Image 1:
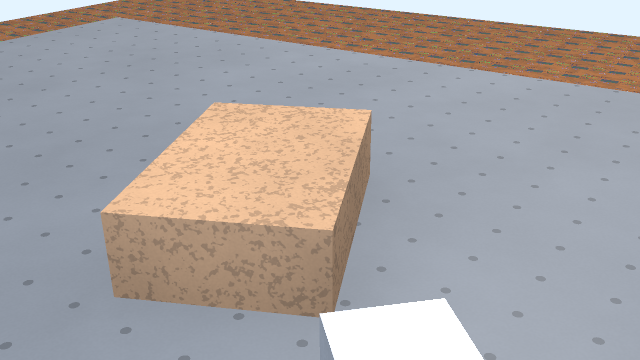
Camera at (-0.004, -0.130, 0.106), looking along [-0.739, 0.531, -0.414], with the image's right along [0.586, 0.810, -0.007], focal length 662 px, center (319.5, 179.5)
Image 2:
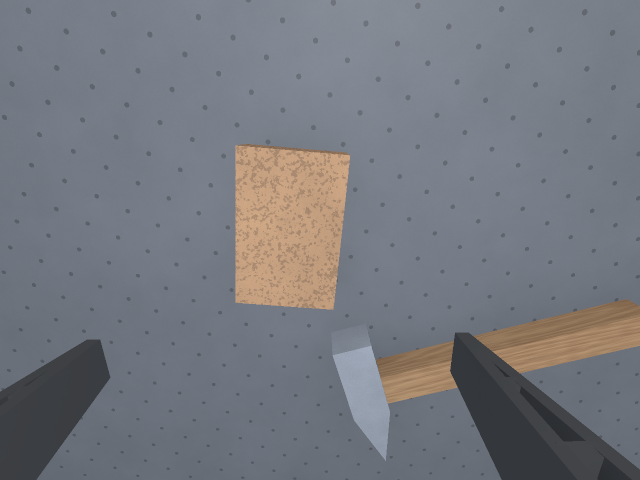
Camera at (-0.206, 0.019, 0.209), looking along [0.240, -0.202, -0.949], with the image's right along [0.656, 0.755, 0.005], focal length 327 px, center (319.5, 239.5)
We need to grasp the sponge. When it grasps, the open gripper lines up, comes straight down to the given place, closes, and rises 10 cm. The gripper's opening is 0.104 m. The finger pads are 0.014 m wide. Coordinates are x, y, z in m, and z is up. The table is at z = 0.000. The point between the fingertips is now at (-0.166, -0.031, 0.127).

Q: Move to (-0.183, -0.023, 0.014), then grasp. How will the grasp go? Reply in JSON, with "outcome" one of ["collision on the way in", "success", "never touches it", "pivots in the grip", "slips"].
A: {"outcome": "success"}
